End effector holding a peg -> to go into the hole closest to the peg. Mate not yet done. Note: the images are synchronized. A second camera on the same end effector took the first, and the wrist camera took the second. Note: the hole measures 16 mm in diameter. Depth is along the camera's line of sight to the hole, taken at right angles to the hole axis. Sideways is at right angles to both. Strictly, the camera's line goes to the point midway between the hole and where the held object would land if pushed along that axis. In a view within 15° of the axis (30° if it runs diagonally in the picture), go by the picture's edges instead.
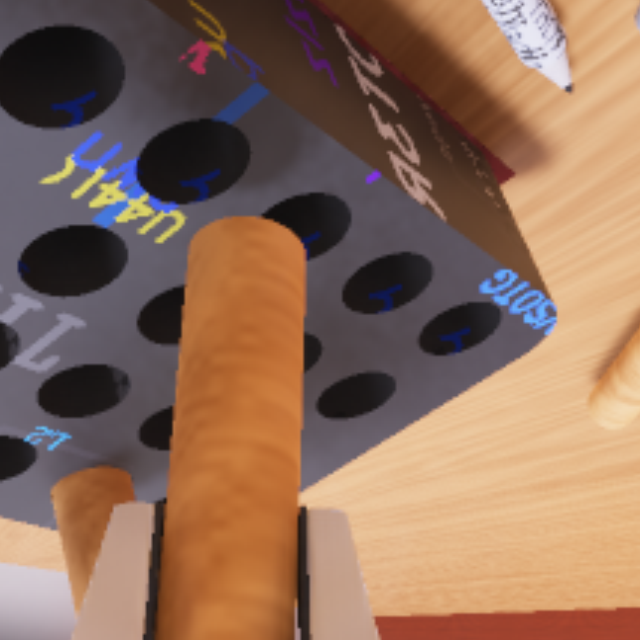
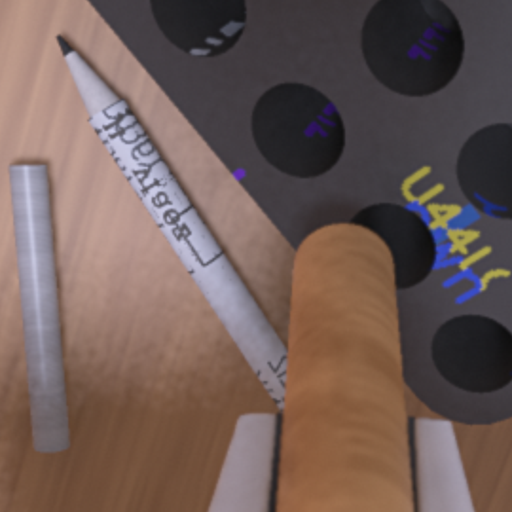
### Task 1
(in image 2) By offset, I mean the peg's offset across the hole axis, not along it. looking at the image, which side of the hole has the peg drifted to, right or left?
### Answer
left

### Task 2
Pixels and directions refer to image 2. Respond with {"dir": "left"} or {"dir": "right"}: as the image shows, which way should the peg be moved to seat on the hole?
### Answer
{"dir": "right"}

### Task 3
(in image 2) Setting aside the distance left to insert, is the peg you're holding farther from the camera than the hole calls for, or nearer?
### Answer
Nearer

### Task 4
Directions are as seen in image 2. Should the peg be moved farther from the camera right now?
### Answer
Yes

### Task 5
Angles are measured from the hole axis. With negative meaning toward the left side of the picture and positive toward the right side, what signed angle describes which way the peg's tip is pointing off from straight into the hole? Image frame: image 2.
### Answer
-15.7°
